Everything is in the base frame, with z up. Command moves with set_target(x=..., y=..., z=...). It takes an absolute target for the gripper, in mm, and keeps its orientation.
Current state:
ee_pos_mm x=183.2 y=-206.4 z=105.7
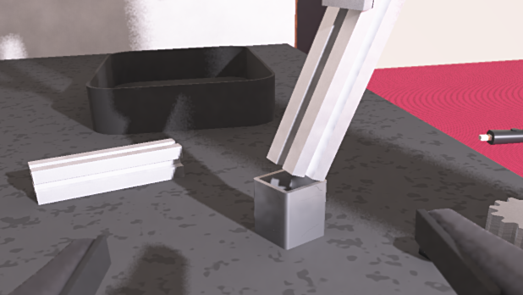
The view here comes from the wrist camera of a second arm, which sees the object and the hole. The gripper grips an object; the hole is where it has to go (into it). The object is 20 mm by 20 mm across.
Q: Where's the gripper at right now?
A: x=183.2 y=-206.4 z=105.7
